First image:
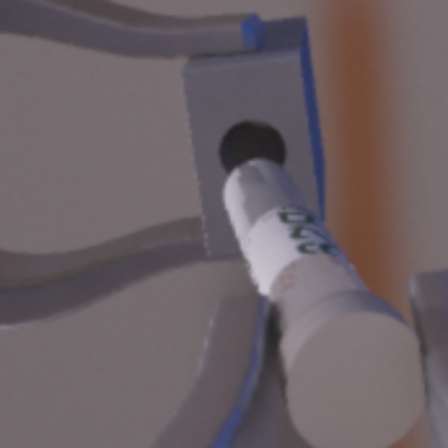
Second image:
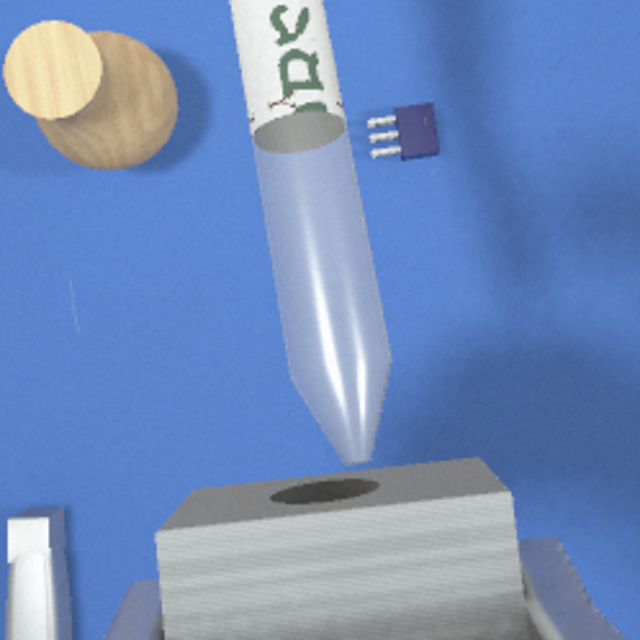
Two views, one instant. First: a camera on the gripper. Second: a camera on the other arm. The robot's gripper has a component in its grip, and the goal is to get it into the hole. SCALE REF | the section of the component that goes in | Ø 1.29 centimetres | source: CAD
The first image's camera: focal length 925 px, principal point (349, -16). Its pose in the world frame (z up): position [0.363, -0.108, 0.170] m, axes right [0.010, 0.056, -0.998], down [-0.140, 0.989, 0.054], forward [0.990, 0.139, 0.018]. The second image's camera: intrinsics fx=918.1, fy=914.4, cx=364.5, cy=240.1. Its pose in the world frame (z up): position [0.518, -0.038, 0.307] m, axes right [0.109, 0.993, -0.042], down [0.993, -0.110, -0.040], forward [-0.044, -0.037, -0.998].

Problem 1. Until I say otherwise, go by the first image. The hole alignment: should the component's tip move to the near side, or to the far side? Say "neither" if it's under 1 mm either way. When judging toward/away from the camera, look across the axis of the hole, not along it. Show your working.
The first image: tip at (250, 178), hole at (252, 152)
The second image: tip at (357, 462), hole at (325, 490)
Let g be the gap along the axis, d the offset away from the first image's camera, and s the offset to the right in the first image
s ≈ 0.9 mm
In the first image it looks 5.0 mm out along the axis: 0.32 g + 0.95 d - 0.01 s = 5.0
In the second image it looks 2.8 mm out along the axis: 0.98 g - 0.07 d + 0.17 s = 2.8
Solving: g = 3.0 mm, d = 4.3 mm
Answer: near side
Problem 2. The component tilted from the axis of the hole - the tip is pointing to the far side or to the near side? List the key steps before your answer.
Tip at (250, 178)
50 mm back along its center line: (294, 260)
If it were straight, that would be at (221, 297)
The difference has a component of 48.1 px to the near side
At about 6.52 px/mm, that's 48.1 / 6.52 = 7.4 mm
Its tail end leans asin(7.4 / 50) = 9° that way, so its tip points to the far side
Answer: far side
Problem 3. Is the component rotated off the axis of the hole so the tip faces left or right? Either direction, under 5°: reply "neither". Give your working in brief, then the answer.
Tip at (250, 178)
50 mm back along its center line: (294, 260)
If it were straight, that would be at (221, 297)
The difference has a component of 61.5 px right
At about 6.87 px/mm, that's 61.5 / 6.87 = 9.0 mm
Its tail end leans asin(9.0 / 50) = 10° that way, so its tip points left
Answer: left
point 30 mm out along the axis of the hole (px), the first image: (237, 208)
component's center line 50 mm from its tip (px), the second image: (293, 95)
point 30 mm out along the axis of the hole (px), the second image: (300, 247)
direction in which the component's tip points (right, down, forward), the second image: [0.18, 0.94, -0.29]
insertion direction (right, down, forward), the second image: [0.11, 0.99, -0.07]
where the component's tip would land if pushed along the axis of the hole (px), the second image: (360, 488)
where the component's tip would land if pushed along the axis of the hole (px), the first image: (252, 173)
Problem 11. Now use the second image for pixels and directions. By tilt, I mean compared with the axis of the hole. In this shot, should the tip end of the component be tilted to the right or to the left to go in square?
It should be tilted to the left.
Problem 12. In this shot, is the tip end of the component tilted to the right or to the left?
It's tilted to the right.
